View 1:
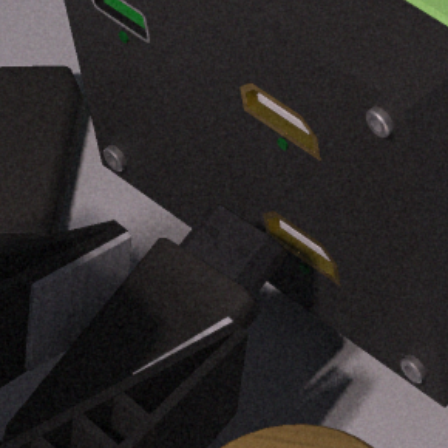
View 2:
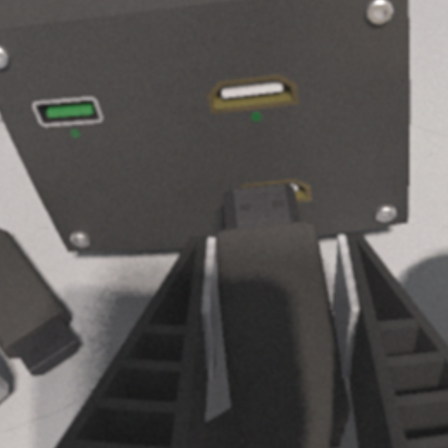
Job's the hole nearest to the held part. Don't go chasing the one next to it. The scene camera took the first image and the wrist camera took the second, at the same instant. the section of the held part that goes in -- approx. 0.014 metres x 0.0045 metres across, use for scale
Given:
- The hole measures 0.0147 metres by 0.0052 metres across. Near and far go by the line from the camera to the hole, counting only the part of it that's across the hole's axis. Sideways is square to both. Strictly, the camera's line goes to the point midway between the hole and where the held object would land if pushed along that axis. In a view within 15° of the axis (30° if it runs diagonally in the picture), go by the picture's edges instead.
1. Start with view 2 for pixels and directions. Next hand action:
Swing the held part's tail end 6.1° left and 18.1° toward the camera, pivoting on its tip. Turn it 7.9° counterclockwise, as seen from its tail end. Shift the held part 2 mm right and 9 mm away from the camera. Then guide it straight in.
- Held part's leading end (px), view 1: (249, 225)
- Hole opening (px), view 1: (300, 244)
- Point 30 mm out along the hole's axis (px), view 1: (151, 355)
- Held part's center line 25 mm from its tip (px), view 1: (144, 356)
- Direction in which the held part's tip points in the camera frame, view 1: [0.57, -0.75, 0.33]
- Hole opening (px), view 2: (270, 193)
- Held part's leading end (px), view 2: (258, 190)
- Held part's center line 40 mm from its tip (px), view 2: (287, 394)
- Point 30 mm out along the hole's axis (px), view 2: (274, 311)
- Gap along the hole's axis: 8 mm
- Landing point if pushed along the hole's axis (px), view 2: (258, 163)
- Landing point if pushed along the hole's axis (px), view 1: (287, 197)
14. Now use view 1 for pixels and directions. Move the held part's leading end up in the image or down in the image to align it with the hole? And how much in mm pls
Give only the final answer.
Down, 7 mm
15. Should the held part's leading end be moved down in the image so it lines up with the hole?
Yes
